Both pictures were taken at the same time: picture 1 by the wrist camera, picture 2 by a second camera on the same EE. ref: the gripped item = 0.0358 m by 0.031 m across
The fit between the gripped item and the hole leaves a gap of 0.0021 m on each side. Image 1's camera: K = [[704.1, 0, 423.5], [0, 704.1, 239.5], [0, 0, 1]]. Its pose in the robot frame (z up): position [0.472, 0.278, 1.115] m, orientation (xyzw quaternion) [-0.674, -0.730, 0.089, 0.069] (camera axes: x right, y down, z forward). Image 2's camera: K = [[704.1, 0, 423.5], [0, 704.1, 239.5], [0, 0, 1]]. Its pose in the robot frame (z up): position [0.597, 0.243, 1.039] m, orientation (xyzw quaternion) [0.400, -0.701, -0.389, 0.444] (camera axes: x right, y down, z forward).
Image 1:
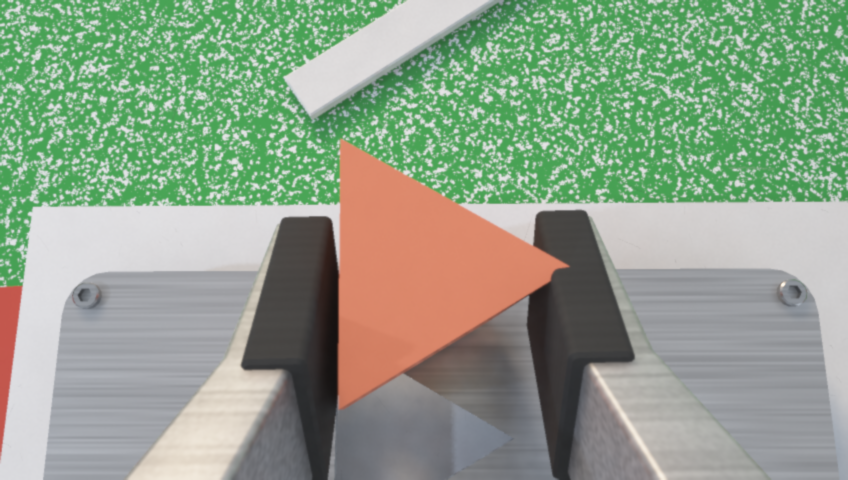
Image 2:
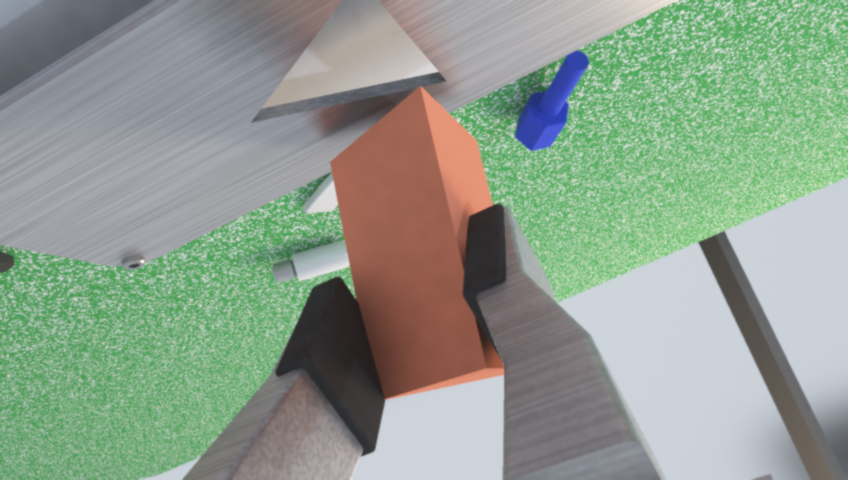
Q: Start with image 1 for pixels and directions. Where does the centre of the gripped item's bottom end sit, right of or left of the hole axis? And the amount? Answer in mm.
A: 0 mm

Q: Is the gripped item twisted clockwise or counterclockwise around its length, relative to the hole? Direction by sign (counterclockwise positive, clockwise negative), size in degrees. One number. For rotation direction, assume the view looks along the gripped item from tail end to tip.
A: +1

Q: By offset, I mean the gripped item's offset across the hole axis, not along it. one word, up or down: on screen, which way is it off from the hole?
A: up

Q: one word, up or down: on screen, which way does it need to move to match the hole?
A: down
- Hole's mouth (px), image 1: (394, 438)
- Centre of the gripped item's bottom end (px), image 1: (394, 319)
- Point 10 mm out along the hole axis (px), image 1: (391, 441)
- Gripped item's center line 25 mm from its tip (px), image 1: (402, 302)
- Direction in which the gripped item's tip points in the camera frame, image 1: [-0.10, 0.23, 0.97]
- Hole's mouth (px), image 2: (353, 67)
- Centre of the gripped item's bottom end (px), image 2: (409, 131)
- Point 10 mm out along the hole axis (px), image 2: (368, 110)
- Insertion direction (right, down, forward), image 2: [-0.31, -0.90, 0.30]
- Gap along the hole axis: 6 mm
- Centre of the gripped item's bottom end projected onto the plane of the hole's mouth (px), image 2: (401, 110)
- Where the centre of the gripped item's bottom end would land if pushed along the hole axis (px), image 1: (396, 322)
